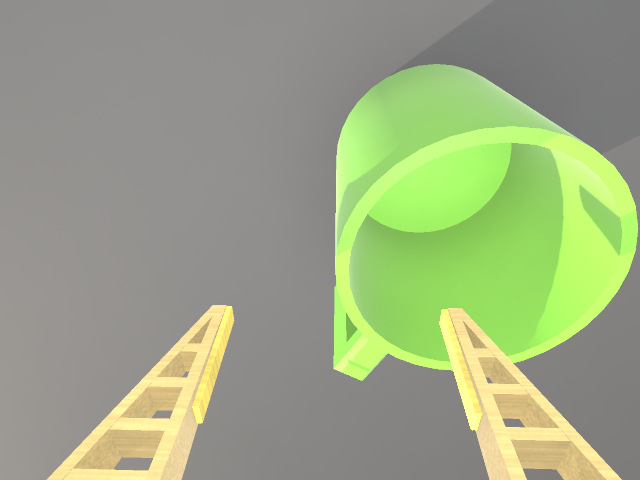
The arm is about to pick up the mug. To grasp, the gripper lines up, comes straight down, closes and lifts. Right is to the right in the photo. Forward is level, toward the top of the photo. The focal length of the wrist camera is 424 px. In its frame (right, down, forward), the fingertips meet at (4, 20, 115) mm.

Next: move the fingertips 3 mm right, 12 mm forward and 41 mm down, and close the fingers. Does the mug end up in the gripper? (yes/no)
yes

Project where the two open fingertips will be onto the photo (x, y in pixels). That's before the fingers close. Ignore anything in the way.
(265, 206) and (431, 207)

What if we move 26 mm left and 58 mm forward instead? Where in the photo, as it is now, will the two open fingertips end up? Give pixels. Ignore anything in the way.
(77, 93) and (351, 91)

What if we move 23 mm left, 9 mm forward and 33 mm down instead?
(182, 224) and (352, 226)
